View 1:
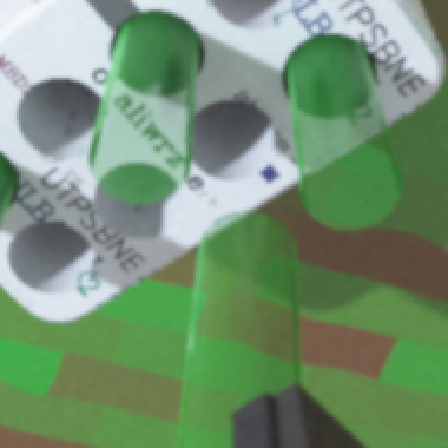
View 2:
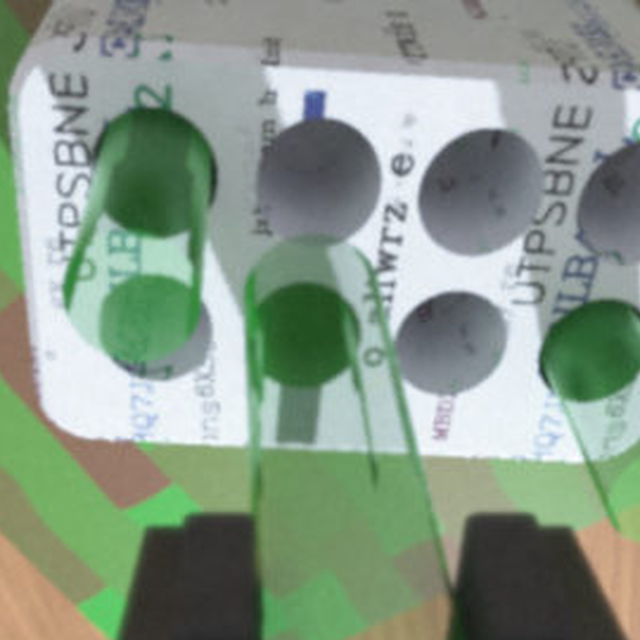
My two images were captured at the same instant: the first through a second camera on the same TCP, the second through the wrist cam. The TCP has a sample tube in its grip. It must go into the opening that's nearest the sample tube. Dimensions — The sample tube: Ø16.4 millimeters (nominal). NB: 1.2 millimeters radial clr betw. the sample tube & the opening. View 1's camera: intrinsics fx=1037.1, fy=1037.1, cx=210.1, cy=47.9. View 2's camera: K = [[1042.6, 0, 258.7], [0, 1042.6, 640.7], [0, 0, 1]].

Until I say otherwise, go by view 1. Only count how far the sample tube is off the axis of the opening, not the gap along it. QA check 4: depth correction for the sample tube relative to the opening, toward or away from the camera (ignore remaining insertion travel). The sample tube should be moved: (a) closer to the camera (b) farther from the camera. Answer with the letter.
b
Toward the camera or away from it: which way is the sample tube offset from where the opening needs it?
Toward
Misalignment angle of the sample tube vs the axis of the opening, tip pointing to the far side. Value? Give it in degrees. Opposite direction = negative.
+0.7
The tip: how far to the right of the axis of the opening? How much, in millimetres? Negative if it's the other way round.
+2.9
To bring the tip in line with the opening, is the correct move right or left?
left
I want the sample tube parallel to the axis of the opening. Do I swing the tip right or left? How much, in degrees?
left, 2.0°
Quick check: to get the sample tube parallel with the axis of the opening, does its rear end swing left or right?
right
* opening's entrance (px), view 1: (231, 140)
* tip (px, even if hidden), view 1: (248, 249)
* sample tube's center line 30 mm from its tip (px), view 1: (243, 373)
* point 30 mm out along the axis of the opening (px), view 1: (230, 224)
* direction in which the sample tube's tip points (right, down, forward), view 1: [0.05, -0.40, 0.92]
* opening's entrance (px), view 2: (318, 185)
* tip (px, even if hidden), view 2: (310, 297)
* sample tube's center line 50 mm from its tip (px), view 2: (348, 575)
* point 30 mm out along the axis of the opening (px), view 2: (331, 271)
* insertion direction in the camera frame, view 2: [-0.01, -0.68, 0.73]
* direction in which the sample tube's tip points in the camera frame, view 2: [-0.03, -0.70, 0.71]
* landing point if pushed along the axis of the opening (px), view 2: (298, 179)
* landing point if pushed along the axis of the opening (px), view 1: (245, 135)
